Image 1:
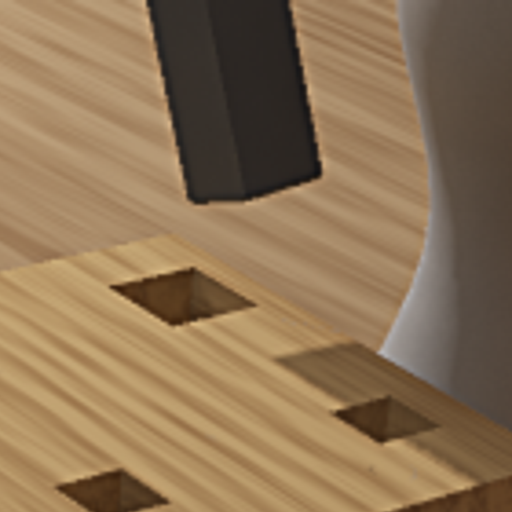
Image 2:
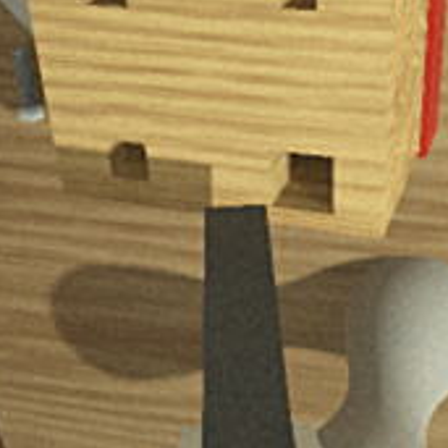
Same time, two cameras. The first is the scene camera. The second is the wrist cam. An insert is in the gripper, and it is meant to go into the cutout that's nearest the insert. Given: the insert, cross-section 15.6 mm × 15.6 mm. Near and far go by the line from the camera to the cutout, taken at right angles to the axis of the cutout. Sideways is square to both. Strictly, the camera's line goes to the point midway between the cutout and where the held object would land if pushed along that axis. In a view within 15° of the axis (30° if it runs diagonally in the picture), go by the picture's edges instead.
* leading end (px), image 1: (256, 192)
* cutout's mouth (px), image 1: (183, 296)
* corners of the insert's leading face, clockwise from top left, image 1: (195, 204), (264, 182), (317, 179), (247, 201)
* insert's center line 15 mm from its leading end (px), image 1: (236, 95)
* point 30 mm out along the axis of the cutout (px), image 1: (196, 116)
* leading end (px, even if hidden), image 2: (236, 230)
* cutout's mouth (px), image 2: (301, 182)
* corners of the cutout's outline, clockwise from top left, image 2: (268, 149), (334, 156), (334, 214), (271, 206)
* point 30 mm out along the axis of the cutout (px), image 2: (266, 242)
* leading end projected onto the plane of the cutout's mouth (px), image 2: (262, 190)
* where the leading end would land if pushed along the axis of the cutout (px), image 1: (245, 316)
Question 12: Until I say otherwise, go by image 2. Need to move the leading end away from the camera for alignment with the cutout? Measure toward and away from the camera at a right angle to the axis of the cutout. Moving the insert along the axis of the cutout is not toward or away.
no
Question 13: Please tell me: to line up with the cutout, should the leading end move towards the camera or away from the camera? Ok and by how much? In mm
towards, 9.1 mm
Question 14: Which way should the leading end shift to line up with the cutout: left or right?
right
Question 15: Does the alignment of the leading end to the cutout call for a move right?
yes
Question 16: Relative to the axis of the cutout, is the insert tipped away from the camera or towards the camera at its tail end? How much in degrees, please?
towards, 14°
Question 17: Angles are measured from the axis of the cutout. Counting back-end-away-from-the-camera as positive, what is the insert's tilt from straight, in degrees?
-14 degrees
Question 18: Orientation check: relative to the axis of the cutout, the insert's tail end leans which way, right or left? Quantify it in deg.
right, 17°
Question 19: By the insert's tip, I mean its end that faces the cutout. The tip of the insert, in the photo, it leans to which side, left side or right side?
left
